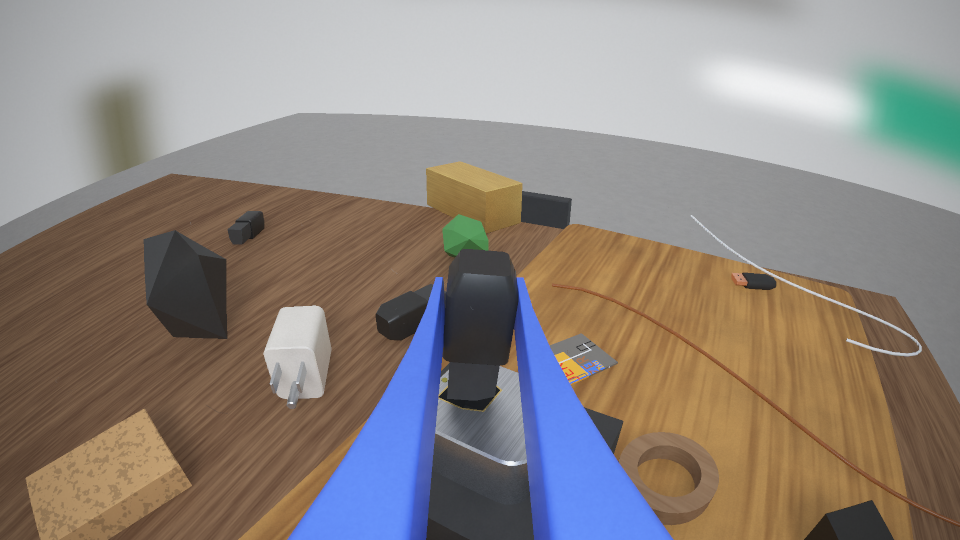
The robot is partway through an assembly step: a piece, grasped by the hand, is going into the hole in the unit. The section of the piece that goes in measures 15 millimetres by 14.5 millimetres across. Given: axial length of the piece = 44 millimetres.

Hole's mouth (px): [471, 391]
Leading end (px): [471, 383]
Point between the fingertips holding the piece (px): [479, 300]
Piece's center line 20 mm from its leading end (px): [476, 334]
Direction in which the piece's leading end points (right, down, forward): [-0.10, 0.85, 0.51]
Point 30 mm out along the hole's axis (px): [471, 313]
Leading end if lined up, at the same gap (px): [471, 383]
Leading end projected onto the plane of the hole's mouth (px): [471, 391]
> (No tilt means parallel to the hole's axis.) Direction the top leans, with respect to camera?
Toward the camera.
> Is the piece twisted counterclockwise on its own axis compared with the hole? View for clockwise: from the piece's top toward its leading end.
Yes
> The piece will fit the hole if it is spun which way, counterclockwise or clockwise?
clockwise
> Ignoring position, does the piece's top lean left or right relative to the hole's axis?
Right
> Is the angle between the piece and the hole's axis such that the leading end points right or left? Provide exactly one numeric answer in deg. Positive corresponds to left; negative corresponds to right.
+5
